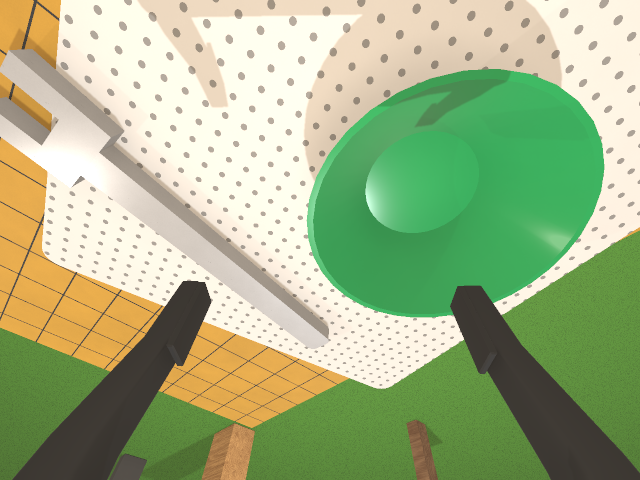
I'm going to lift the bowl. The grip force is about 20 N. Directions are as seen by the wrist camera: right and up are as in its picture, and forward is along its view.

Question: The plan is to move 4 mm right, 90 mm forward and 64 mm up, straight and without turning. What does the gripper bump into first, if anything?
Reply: The bowl

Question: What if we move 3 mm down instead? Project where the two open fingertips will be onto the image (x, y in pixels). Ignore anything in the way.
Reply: [208, 299] and [453, 303]

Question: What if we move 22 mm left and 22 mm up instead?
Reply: [156, 240] and [399, 242]

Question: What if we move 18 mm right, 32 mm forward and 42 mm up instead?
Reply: [265, 204] and [459, 205]

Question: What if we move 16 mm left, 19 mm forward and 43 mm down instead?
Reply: [192, 371] and [403, 377]

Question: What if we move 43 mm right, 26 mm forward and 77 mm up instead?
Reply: [311, 134] and [514, 134]

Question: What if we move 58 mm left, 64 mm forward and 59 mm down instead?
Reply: [157, 364] and [316, 368]

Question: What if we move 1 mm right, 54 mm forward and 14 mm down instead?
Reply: [244, 298] and [414, 301]

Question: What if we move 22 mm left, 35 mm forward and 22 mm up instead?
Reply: [192, 239] and [381, 241]
